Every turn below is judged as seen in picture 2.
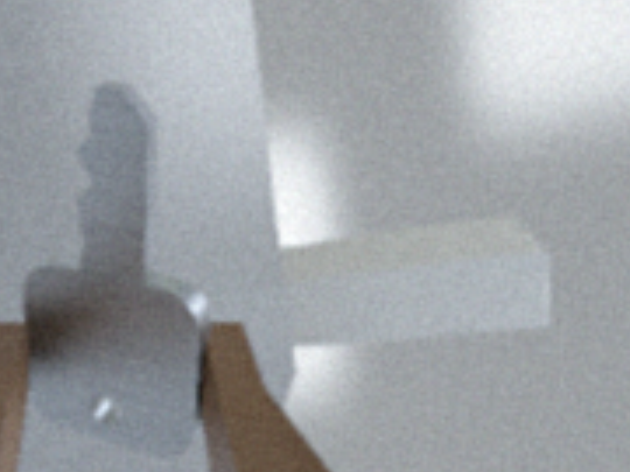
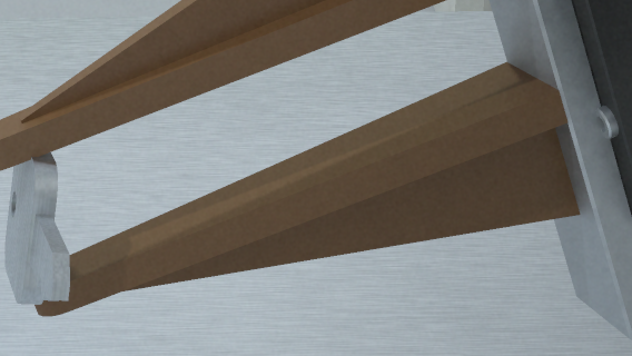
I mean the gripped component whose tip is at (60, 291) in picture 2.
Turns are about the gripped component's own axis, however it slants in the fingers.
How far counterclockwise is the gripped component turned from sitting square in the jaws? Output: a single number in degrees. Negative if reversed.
-27
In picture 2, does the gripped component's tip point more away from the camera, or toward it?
Toward
